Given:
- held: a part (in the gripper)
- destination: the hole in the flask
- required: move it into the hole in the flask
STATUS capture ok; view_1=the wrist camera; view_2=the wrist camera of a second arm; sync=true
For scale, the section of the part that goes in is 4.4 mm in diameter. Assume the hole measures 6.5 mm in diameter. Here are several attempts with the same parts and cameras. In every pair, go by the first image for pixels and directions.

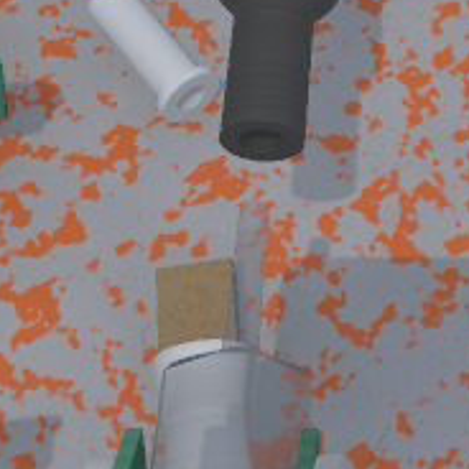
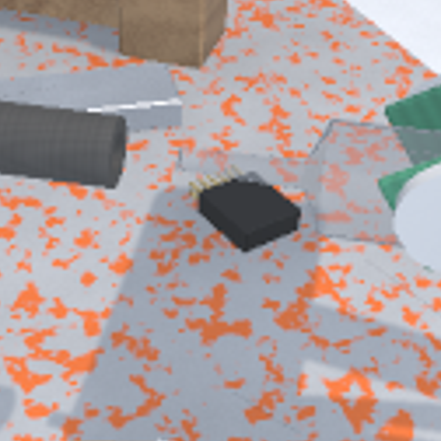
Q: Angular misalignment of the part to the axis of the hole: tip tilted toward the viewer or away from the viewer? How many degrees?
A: 0°

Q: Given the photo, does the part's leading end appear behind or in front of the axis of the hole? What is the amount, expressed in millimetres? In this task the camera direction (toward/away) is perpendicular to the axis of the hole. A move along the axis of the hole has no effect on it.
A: In front, 0.3 mm

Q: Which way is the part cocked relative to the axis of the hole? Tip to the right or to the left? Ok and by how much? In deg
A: 0°
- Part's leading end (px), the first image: [254, 206]
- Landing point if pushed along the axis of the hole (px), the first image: [260, 140]
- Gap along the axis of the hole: 9.6 mm

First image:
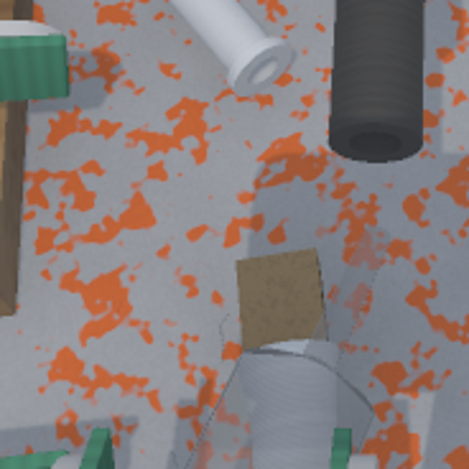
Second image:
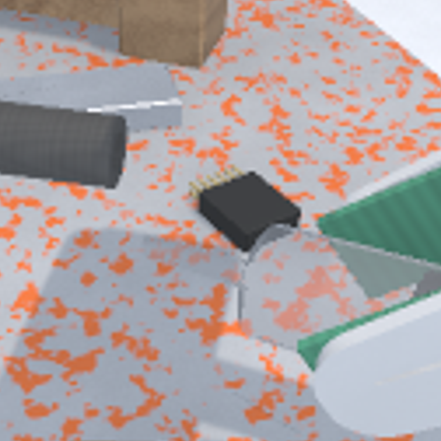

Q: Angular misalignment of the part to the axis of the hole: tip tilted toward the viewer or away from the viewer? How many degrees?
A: Away, 7°

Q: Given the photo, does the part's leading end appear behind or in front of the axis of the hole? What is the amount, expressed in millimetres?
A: Behind, 17.4 mm

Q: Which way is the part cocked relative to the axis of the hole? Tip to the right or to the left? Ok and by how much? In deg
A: Right, 21°
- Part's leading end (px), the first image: [379, 233]
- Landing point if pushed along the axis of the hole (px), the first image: [380, 199]
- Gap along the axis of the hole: 4.5 mm
